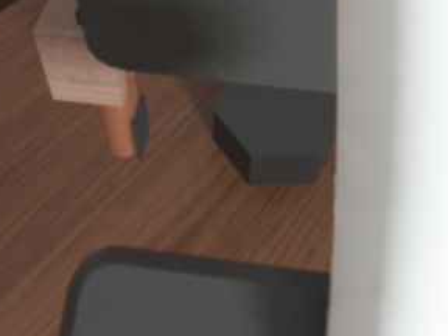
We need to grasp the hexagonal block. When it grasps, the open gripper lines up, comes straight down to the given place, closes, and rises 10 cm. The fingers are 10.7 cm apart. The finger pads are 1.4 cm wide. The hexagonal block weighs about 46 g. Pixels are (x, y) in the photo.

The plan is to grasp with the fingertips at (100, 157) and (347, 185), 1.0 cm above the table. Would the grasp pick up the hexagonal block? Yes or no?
No
